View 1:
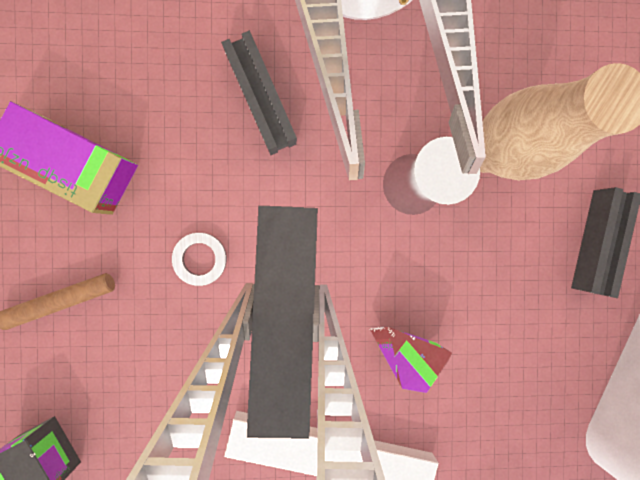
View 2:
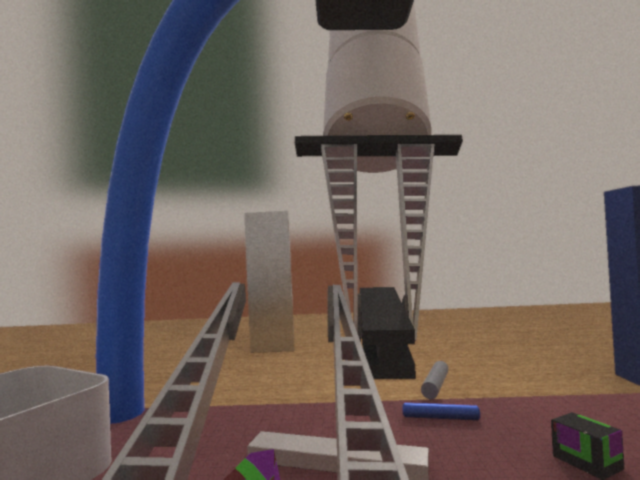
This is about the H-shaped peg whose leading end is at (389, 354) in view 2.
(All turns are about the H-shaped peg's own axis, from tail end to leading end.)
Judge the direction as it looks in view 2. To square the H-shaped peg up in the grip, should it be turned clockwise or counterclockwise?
clockwise
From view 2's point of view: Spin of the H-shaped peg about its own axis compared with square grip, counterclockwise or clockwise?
counterclockwise
